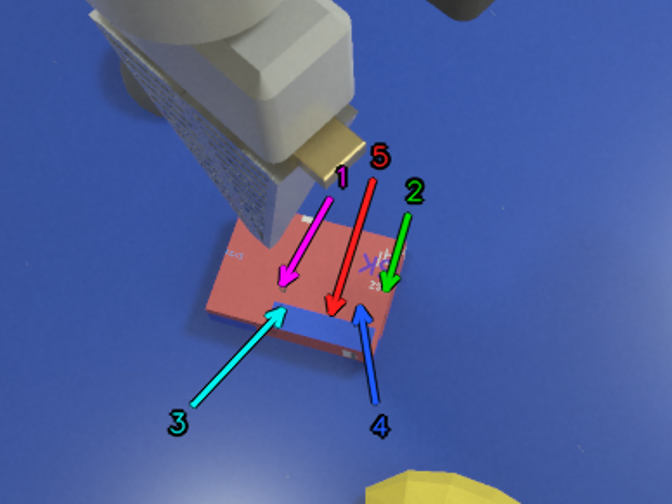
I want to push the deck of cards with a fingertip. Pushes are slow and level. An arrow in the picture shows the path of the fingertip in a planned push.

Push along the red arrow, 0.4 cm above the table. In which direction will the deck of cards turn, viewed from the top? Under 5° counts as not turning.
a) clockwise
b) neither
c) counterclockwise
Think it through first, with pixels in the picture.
The push goes from (373, 180) to (331, 312).
In the picture, it goes mostly down.
The center of mass is at (307, 280).
The push's line passes right of the center of mass.
Pushing down, right of the center of mass, turns it clockwise.
Answer: a
